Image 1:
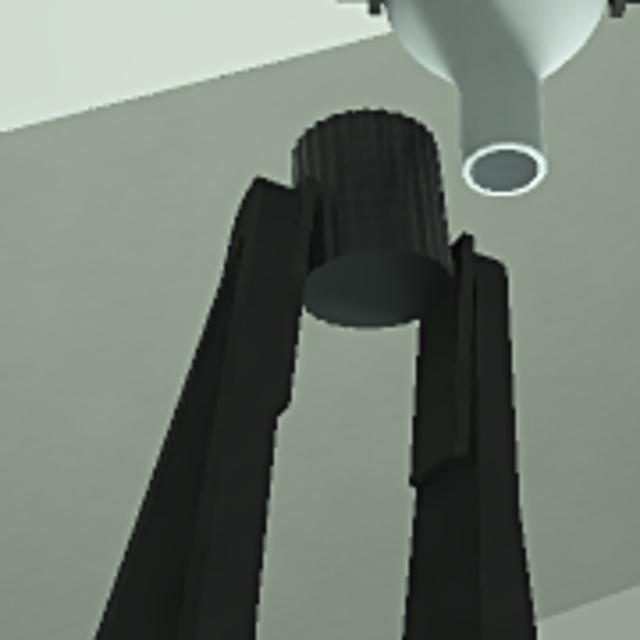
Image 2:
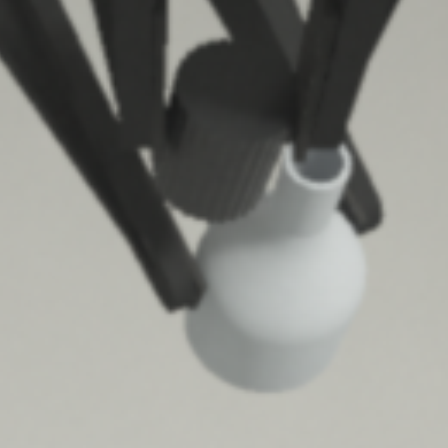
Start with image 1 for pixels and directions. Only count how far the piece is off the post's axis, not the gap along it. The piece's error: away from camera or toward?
Toward the camera.
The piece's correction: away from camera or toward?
Away from the camera.
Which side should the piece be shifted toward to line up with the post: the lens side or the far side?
the far side
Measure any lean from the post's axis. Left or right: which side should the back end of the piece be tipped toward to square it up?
Left
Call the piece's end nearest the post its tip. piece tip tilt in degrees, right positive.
-5
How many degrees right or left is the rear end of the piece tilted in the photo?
5° right.
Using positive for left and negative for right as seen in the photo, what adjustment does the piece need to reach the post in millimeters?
-17 mm
